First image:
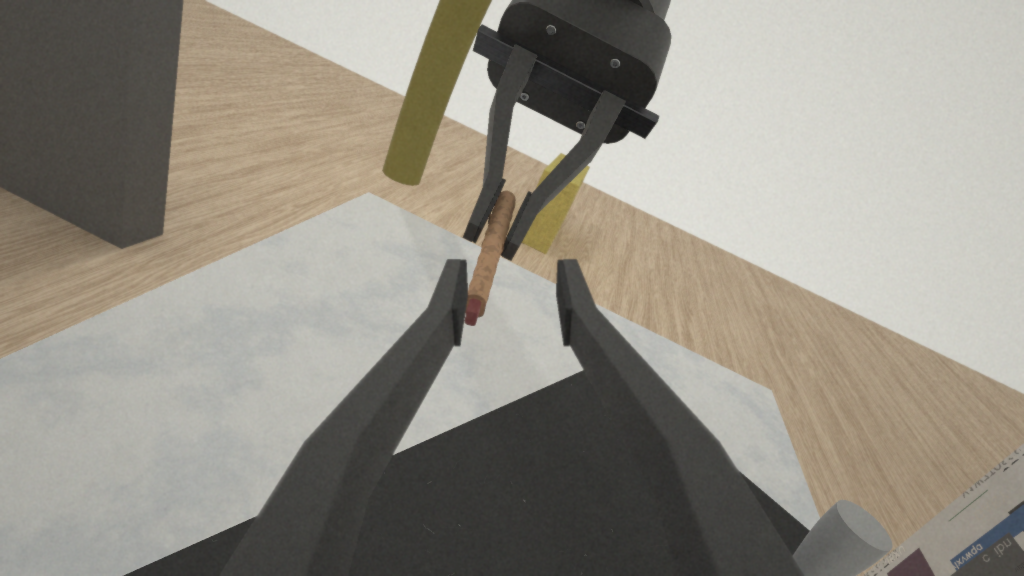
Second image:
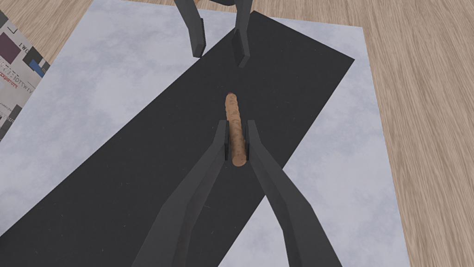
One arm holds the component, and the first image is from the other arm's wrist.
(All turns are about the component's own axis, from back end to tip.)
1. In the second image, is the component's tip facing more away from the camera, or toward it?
Away
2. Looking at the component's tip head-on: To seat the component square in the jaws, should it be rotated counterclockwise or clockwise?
Clockwise
